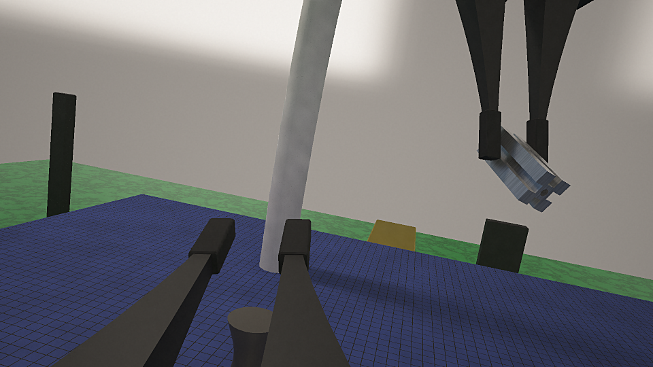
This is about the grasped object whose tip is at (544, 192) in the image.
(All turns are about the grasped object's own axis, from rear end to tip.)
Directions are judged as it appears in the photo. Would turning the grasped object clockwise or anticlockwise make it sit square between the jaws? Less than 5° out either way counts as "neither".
Anticlockwise
